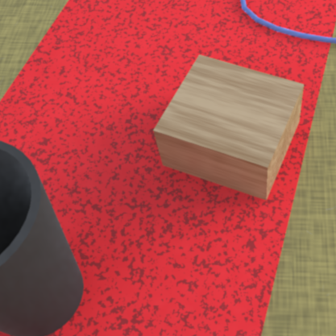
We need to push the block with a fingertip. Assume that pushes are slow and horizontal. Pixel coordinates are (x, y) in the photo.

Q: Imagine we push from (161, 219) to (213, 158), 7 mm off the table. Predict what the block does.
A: It slides along with almost no turn.
